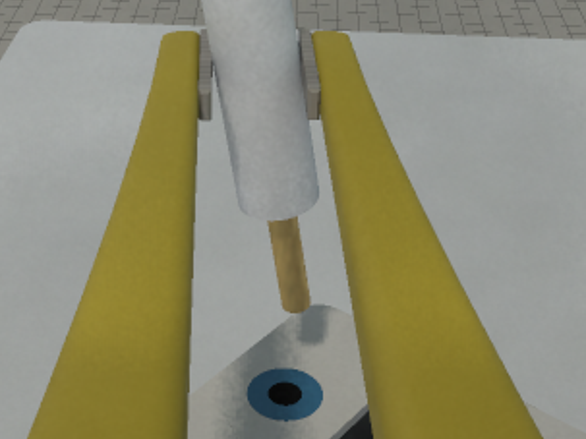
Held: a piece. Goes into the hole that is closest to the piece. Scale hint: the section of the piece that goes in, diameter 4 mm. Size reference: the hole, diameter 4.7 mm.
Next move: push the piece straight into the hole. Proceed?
Not yet. Swing the piece's rear end 8.5° to the right, pivoting on its tip. Move the piece 1.4 mm to the left and 3.9 mm nearer to the camera. Then guide it straight in.
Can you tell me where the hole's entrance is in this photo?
[284, 393]
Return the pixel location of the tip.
[296, 307]
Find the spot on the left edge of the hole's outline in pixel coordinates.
[267, 393]
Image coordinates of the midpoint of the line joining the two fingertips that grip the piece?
[255, 42]
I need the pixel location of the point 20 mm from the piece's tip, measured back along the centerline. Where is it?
[276, 184]
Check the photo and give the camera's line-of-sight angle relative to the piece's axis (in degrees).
51.7
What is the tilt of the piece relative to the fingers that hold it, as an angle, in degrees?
88.0
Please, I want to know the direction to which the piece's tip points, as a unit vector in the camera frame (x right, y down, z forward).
[0.16, 0.89, 0.42]
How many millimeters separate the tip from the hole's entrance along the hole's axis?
11.8 mm
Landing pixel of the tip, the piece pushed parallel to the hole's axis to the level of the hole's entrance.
[295, 375]
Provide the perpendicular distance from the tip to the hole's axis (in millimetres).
4.2
